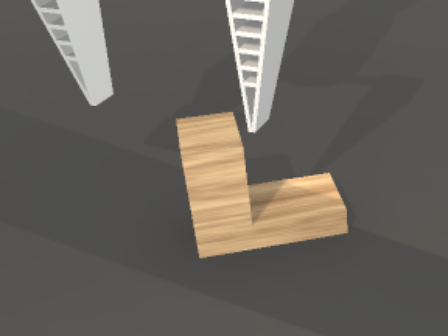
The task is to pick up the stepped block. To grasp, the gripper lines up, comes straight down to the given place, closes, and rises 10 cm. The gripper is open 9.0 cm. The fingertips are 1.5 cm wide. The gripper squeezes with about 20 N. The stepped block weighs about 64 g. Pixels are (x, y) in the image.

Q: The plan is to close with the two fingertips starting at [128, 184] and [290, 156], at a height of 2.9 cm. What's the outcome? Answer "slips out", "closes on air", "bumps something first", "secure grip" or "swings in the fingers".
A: secure grip
